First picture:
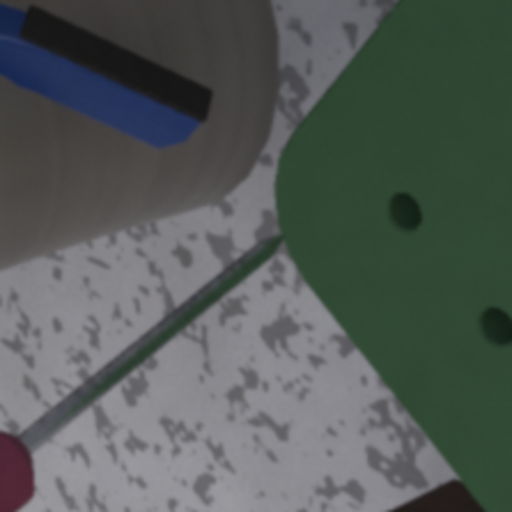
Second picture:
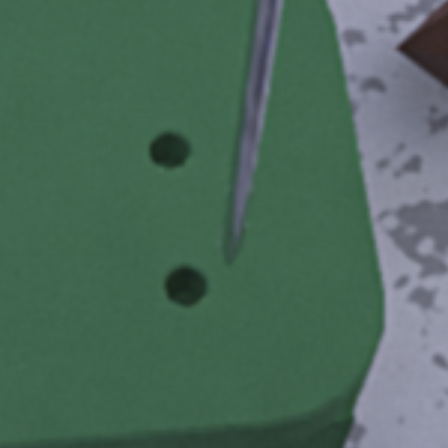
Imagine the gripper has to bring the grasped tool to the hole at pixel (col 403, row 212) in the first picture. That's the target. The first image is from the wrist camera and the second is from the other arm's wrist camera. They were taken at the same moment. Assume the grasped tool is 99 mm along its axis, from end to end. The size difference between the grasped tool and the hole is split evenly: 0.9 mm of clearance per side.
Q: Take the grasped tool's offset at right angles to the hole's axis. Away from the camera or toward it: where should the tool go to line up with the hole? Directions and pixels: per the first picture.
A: Toward it
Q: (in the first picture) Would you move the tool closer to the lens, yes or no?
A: Yes
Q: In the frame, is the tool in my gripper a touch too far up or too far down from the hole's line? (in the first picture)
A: up
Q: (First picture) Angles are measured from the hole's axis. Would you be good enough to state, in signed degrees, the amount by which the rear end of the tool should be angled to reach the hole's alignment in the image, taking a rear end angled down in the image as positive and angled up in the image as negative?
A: -8°
